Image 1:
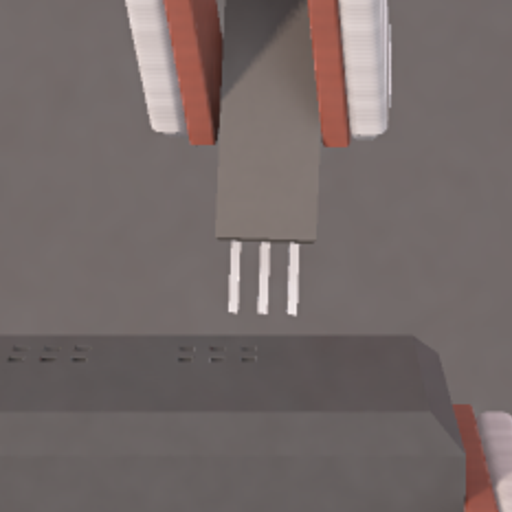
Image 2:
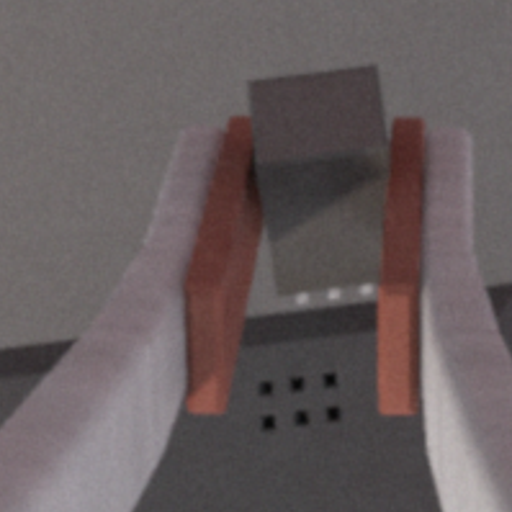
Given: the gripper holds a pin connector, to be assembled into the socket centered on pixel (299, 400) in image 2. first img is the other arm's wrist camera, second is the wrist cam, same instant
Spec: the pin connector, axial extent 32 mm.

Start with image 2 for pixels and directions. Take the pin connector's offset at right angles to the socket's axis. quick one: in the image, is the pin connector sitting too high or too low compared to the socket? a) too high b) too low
a
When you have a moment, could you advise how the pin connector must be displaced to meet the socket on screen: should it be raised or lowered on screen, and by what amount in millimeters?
Lowered, 9.2 mm
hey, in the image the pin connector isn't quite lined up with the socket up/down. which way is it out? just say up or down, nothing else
up
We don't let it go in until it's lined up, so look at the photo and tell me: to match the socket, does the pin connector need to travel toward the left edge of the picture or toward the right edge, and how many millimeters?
Toward the left edge, 2.4 mm
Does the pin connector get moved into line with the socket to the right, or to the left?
left
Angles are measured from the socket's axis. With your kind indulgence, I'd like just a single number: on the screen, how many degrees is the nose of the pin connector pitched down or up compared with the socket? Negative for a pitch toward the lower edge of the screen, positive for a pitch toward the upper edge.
-14°
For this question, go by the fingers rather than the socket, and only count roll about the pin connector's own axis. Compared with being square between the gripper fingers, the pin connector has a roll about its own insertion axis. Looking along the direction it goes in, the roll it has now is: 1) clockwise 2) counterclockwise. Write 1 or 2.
2
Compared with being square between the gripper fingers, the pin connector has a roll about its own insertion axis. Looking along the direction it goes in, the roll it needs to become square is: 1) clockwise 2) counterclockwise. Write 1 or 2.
1
